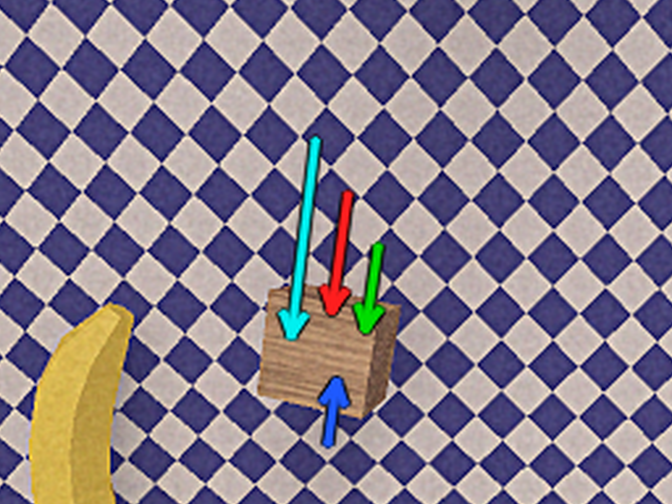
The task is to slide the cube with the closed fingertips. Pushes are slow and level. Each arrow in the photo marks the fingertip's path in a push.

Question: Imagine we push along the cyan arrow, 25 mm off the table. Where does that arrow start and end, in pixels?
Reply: From [315, 140] to [291, 335]

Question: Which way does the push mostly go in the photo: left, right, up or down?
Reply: down

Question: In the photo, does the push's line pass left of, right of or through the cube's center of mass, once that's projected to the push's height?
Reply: Left of it

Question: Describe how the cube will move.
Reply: It slides, and turns counterclockwise by about 30° (seen from above).
